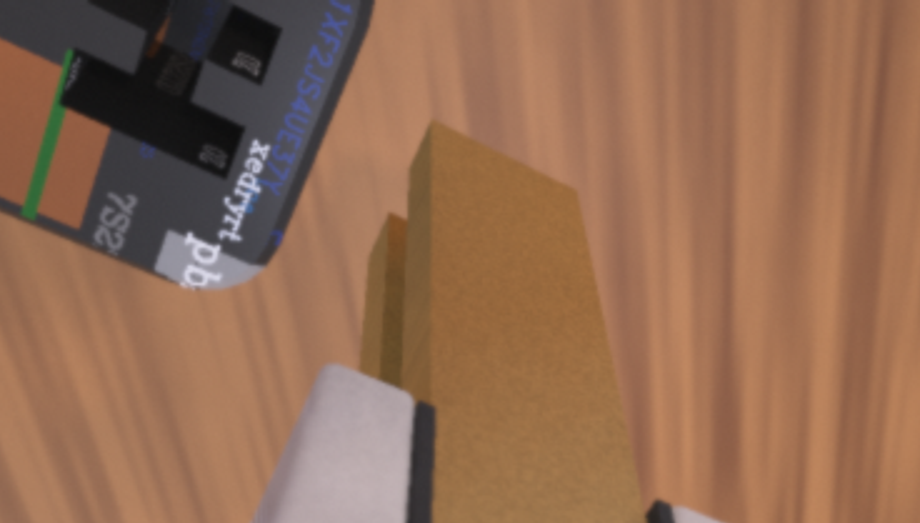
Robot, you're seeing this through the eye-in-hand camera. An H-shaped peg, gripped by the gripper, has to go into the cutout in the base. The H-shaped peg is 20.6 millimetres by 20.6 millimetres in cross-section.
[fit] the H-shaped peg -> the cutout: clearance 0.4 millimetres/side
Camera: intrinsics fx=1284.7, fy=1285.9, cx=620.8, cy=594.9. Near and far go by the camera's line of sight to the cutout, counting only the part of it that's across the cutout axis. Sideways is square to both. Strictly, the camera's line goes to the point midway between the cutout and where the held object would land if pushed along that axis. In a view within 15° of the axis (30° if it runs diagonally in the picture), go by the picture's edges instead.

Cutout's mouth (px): [169, 67]
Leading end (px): [471, 220]
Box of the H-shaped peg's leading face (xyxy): [386, 129, 556, 302]
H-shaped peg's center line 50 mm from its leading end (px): [482, 425]
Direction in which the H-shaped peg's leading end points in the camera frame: [-0.11, -0.64, 0.76]
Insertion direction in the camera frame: [-0.10, -0.63, 0.77]
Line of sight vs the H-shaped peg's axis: 24.0°
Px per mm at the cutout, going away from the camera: 8.0
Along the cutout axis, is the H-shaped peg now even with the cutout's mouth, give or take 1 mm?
No
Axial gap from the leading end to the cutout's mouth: 4.2 mm
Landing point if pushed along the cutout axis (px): [471, 207]
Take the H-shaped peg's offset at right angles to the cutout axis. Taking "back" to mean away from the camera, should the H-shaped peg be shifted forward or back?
forward
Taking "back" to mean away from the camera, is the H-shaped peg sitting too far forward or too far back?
too far back
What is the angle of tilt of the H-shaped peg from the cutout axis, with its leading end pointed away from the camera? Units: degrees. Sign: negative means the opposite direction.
-0.7
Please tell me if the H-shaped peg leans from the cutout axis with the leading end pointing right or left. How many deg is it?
Left, 1.2°
